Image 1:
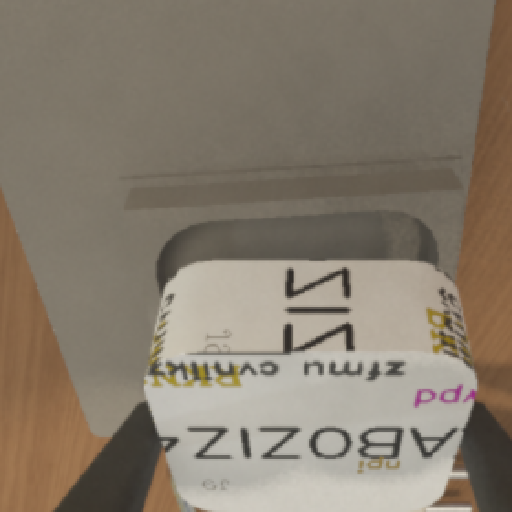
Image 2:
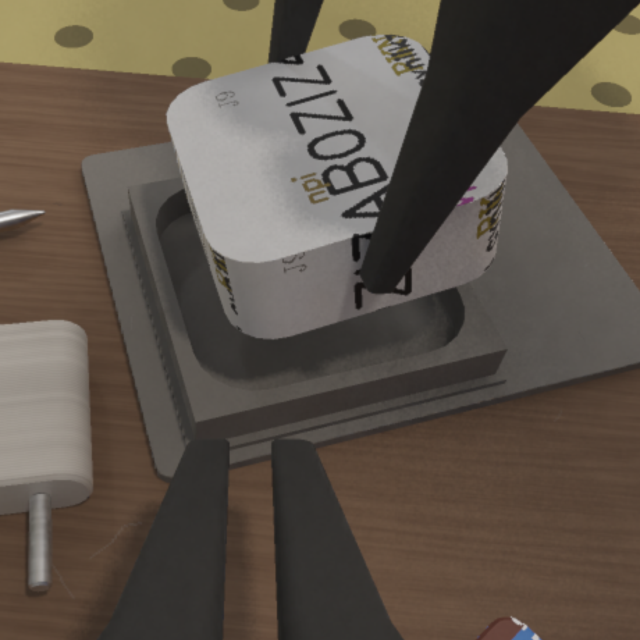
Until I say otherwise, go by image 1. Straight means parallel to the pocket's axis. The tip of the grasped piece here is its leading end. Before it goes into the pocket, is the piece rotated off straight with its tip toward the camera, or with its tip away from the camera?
It's rotated with its tip toward the camera.

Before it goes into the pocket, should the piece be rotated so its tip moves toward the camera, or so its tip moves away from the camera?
It should be rotated so its tip moves away from the camera.

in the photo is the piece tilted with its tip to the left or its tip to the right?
right

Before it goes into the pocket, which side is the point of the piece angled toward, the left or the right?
It's angled toward the right.

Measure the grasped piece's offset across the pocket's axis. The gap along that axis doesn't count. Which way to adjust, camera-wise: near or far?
Far.

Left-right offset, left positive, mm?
-1.2 mm

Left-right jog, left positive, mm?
1.2 mm
